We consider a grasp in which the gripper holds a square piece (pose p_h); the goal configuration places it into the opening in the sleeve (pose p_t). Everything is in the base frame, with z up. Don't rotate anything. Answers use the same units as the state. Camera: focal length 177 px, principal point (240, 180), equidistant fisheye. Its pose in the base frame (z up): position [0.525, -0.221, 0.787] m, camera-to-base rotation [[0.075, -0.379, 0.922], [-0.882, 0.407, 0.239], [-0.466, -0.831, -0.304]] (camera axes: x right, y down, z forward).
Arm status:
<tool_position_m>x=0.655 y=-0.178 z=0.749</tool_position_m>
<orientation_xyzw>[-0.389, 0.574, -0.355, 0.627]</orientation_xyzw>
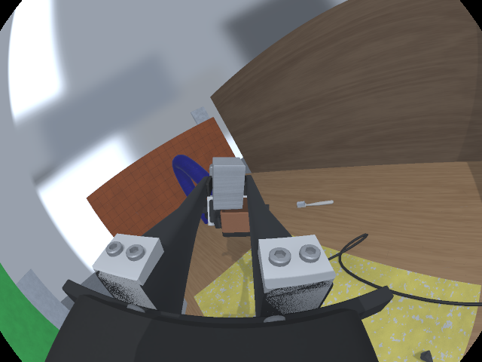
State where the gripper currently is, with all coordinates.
x=0.655 y=-0.178 z=0.749
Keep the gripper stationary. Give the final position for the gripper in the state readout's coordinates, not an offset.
x=0.655 y=-0.178 z=0.749
